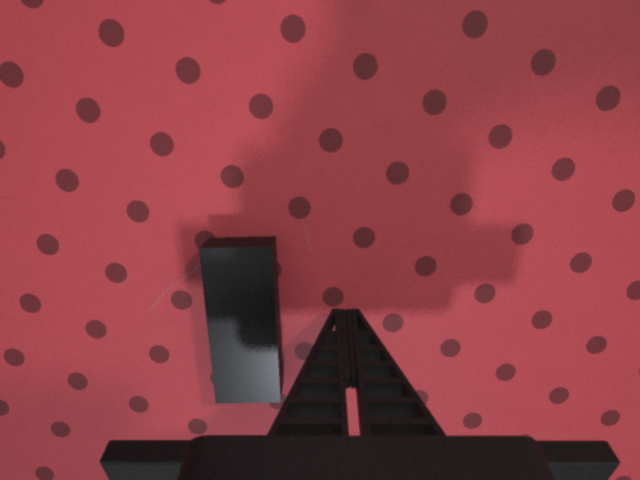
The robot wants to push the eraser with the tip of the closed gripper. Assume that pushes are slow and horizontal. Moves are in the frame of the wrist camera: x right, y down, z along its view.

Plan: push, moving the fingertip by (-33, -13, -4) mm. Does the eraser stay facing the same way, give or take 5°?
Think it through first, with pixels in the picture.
The push goes from (345, 314) to (253, 279).
In the picture, it goes mostly left.
The center of mass is at (245, 321).
The push's line passes above the center of mass.
Pushing left, above the center of mass, turns it counterclockwise.
Answer: No

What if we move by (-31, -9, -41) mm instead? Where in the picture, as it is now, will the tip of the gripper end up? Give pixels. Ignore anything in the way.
(238, 309)

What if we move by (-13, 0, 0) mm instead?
(310, 314)

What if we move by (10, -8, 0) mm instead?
(373, 292)
